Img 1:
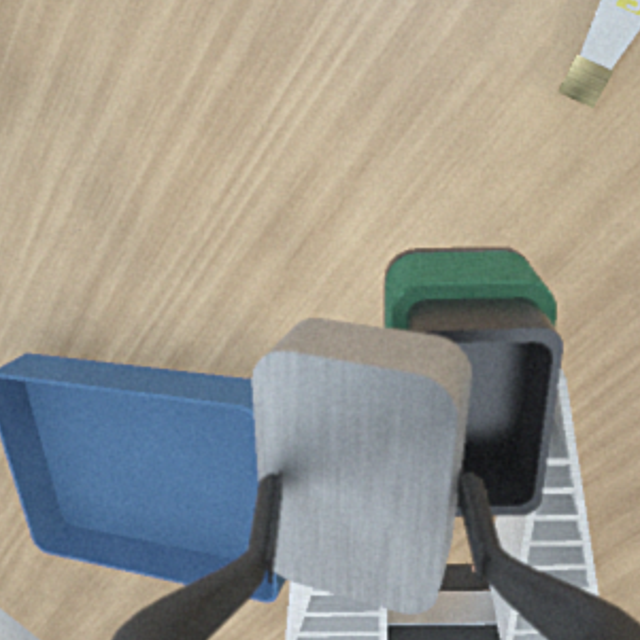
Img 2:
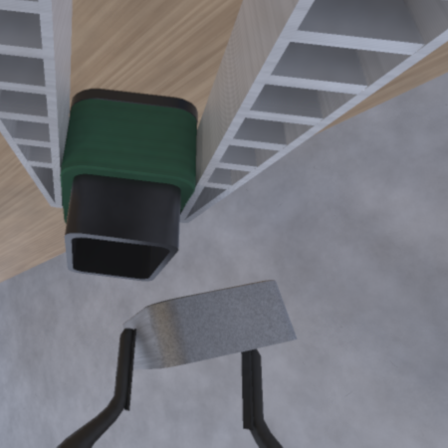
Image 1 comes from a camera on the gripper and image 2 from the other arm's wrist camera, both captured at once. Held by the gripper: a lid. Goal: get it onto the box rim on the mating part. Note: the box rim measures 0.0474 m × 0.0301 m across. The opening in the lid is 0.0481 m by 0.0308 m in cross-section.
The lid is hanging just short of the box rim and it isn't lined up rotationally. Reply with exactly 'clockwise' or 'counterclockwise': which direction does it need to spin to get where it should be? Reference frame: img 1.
counterclockwise
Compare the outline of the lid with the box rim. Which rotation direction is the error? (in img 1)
Clockwise
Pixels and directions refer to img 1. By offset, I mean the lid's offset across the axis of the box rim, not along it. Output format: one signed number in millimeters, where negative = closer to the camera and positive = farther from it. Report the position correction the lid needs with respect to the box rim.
7.4
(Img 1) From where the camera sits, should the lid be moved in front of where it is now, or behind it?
behind
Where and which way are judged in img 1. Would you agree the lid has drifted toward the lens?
Yes
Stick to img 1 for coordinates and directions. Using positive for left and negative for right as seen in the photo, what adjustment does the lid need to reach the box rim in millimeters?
-22.5 mm
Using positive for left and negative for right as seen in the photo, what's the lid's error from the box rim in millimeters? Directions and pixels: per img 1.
+22.5 mm
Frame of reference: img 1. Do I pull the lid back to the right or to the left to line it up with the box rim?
right
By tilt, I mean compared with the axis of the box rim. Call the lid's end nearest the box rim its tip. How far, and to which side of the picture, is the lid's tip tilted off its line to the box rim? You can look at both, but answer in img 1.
18° to the right
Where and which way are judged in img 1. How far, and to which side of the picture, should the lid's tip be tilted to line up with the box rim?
18° to the left
